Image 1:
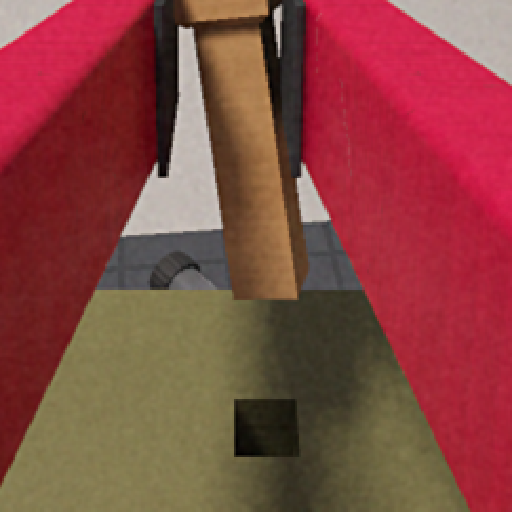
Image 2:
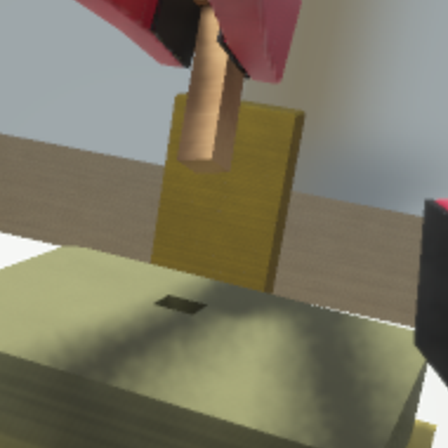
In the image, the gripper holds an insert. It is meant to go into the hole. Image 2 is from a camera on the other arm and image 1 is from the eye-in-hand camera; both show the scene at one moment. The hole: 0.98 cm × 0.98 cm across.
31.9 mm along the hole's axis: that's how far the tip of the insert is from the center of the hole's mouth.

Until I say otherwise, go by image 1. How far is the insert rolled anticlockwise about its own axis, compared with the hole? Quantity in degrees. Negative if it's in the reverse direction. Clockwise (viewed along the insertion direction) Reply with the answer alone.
-13
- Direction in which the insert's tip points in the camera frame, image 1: [0.14, 0.98, 0.15]
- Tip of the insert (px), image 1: (272, 284)
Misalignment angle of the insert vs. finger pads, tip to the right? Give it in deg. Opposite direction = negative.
+8
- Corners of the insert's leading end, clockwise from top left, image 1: (248, 270), (309, 269), (297, 298), (233, 299)
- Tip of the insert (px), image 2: (203, 166)
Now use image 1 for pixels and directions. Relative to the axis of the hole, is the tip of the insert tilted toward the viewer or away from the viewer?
Toward
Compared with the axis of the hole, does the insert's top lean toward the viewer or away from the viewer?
Away
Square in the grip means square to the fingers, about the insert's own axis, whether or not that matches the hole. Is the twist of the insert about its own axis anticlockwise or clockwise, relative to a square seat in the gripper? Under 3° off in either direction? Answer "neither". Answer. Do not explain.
Clockwise
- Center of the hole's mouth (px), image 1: (265, 427)
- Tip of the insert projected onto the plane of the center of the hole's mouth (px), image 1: (266, 425)
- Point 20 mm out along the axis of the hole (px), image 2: (193, 219)
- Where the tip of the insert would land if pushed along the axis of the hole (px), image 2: (181, 304)
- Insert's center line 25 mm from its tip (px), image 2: (220, 60)
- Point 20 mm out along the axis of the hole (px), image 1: (268, 343)
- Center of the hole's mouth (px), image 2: (180, 304)
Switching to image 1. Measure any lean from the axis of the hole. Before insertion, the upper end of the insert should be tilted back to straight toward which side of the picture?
Right
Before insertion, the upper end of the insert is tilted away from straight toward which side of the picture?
Left
